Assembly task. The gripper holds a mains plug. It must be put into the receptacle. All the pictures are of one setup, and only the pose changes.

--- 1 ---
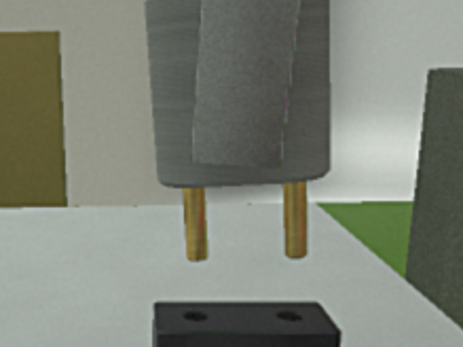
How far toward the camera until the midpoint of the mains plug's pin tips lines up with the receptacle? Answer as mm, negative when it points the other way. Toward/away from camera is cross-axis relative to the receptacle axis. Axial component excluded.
-0.1
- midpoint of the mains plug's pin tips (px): (246, 258)
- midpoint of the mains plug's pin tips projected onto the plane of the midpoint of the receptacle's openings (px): (242, 315)

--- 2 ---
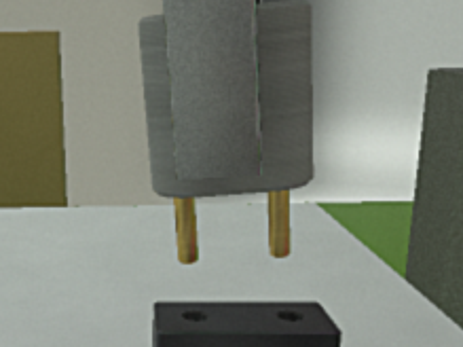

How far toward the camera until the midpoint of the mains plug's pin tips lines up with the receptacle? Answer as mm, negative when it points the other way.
8.8
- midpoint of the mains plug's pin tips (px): (234, 258)
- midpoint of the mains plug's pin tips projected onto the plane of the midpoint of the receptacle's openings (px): (231, 299)

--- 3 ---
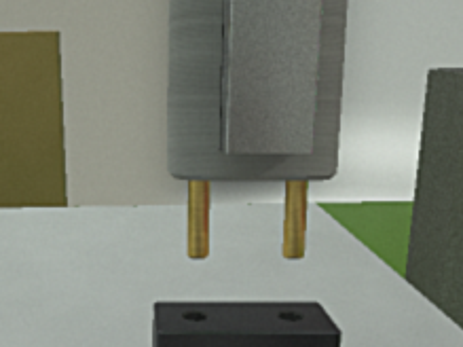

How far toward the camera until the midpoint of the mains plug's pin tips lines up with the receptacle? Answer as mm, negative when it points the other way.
2.5
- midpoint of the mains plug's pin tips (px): (245, 257)
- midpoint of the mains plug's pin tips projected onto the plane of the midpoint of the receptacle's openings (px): (242, 311)

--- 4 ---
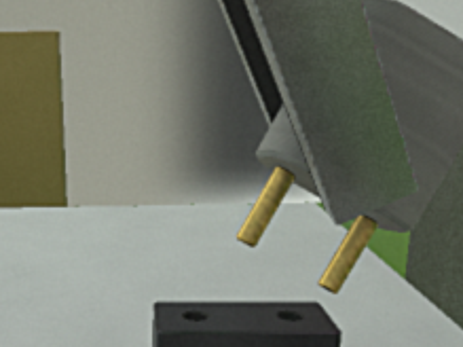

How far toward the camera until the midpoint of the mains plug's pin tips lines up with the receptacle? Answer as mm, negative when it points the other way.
2.0
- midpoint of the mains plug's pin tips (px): (285, 266)
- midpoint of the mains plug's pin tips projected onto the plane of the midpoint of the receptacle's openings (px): (282, 315)

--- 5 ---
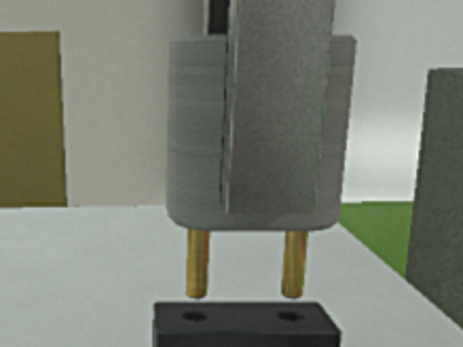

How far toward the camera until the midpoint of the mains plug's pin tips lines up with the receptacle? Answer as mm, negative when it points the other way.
0.0
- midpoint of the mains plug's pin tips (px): (244, 296)
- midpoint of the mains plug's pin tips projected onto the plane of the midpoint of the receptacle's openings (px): (242, 315)

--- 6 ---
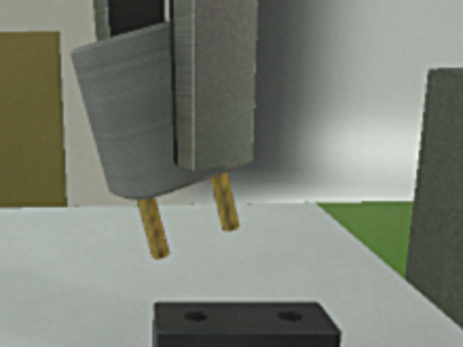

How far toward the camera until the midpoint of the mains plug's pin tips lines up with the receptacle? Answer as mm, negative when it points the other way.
25.0
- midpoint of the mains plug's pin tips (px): (196, 242)
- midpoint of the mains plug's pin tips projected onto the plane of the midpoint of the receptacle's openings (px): (195, 273)

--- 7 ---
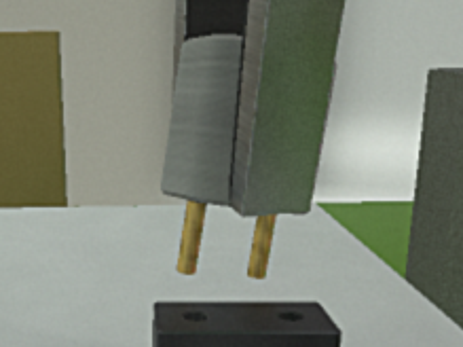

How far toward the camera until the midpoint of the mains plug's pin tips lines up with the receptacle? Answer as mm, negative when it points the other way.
17.6
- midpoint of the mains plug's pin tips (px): (221, 275)
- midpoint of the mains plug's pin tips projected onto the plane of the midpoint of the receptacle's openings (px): (221, 285)

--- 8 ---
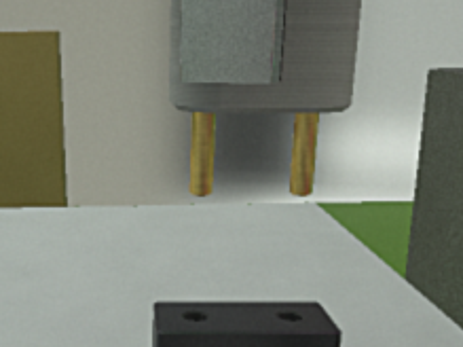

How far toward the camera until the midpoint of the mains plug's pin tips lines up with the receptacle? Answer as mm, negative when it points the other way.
0.1
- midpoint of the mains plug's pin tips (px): (250, 194)
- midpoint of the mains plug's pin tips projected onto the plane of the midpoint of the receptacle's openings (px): (243, 315)
